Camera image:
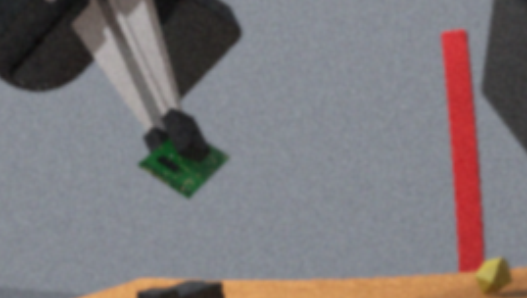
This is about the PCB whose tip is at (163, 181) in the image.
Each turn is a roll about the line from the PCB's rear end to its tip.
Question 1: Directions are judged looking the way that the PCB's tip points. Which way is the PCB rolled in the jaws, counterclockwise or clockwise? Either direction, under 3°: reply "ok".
Clockwise

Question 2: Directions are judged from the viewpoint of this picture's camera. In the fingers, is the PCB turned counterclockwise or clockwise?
Counterclockwise

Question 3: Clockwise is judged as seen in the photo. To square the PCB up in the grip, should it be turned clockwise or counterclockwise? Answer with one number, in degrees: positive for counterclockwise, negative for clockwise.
-12.9

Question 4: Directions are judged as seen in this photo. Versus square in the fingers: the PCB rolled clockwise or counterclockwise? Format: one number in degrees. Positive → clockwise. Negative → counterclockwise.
-12.9
